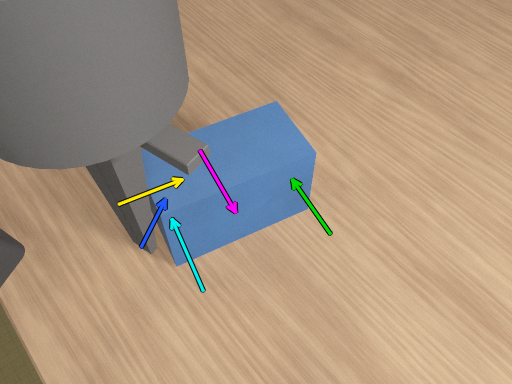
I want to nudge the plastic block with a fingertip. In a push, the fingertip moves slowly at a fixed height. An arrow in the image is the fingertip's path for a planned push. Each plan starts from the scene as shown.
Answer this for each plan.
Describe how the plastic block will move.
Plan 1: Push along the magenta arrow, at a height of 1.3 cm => It slides along with almost no turn.
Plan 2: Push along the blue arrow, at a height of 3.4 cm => It slides, and turns clockwise by about 10° (seen from above).
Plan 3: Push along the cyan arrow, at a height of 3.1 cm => It slides, and turns clockwise by about 20° (seen from above).
